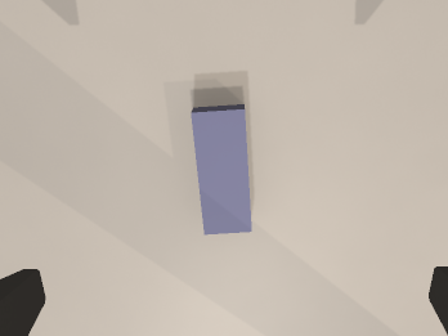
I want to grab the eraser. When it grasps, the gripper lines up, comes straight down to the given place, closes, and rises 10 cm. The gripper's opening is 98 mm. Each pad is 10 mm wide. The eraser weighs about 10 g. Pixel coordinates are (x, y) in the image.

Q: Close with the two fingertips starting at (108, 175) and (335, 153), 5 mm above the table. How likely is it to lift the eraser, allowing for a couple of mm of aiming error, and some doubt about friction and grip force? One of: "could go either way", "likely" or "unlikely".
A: likely
